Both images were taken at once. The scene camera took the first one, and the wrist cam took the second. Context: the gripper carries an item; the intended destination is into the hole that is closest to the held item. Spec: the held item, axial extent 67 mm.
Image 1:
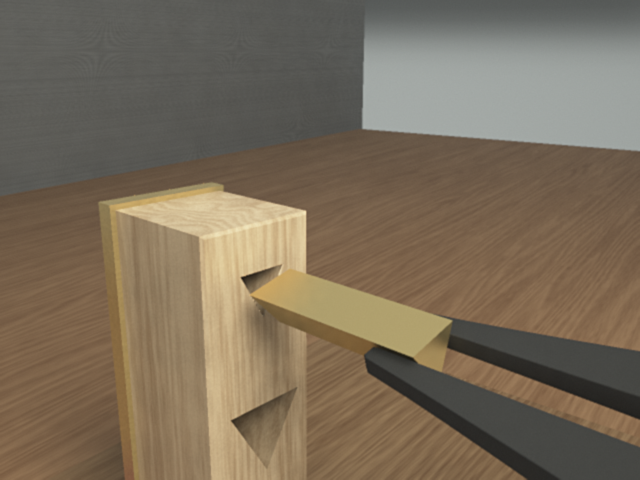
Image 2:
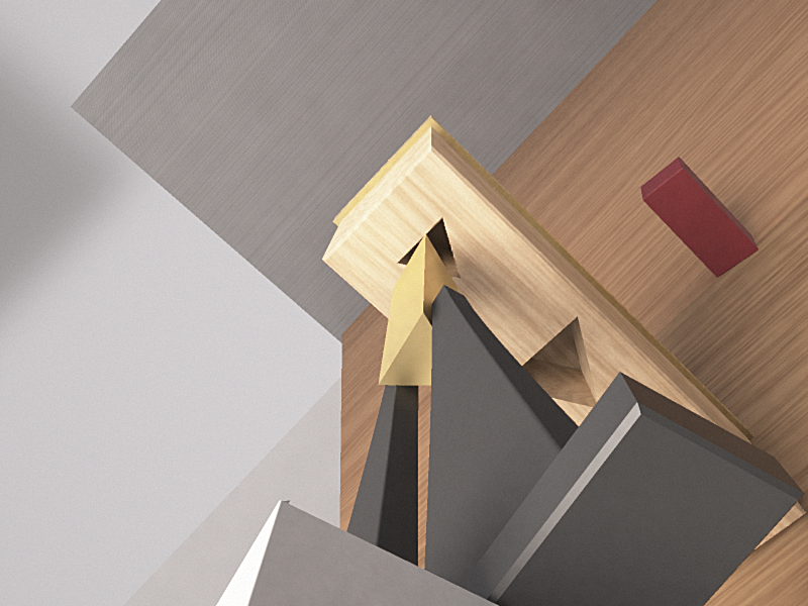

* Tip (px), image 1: (273, 295)
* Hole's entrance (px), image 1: (262, 286)
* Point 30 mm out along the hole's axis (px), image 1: (324, 308)
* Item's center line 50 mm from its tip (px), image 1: (388, 337)
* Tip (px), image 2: (425, 270)
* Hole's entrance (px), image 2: (433, 253)
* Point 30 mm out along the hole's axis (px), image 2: (433, 283)
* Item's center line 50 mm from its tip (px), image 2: (423, 332)
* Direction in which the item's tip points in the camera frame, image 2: [0.04, -0.34, 0.94]
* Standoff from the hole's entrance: 9.3 mm
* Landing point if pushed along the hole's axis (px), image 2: (425, 261)
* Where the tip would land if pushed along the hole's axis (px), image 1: (255, 288)
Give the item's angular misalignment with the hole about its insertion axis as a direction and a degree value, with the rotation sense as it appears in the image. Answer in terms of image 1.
anticlockwise 14.1 deg
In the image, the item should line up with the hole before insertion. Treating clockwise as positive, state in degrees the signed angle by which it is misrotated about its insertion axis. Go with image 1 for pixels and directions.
-14.1°
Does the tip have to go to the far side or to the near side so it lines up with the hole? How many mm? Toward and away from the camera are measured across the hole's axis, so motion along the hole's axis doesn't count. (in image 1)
Far side, 3.0 mm
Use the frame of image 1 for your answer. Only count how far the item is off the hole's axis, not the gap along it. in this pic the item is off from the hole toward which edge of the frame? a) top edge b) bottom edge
b
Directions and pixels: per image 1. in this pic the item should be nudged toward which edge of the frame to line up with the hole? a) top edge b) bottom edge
a
